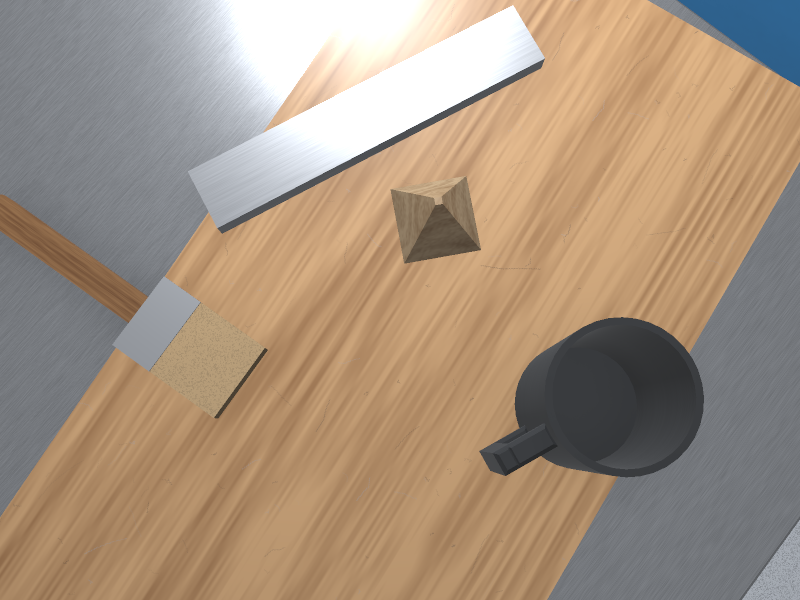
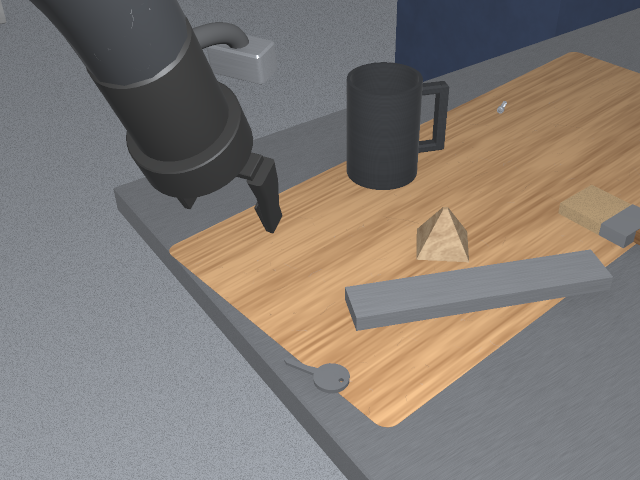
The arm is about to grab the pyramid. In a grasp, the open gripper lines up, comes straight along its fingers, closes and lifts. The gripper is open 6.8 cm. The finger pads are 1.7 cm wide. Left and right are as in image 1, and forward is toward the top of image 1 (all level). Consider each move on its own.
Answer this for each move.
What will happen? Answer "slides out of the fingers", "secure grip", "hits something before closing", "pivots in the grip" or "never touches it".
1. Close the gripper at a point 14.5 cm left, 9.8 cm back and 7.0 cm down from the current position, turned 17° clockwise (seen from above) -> slides out of the fingers
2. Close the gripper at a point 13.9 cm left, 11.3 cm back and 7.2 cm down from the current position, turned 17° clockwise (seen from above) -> hits something before closing
